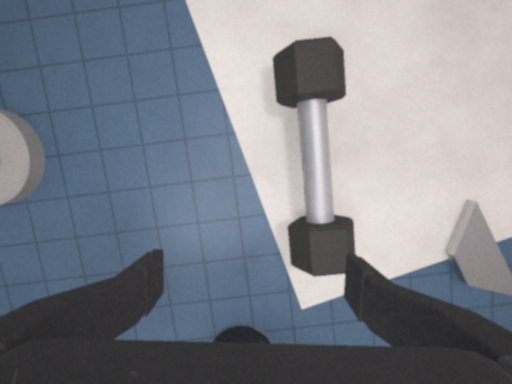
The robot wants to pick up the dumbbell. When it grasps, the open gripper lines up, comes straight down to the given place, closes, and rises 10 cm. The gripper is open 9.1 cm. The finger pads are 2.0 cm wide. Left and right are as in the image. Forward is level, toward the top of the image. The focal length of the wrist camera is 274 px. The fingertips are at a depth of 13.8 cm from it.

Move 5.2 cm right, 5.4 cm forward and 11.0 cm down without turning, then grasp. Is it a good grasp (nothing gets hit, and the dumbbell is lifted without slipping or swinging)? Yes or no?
Yes

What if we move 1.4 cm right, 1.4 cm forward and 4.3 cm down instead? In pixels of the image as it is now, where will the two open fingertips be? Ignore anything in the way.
[207, 223] and [346, 226]

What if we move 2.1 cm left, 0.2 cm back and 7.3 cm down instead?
[168, 234] and [286, 237]

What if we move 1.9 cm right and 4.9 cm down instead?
[215, 241] and [349, 244]
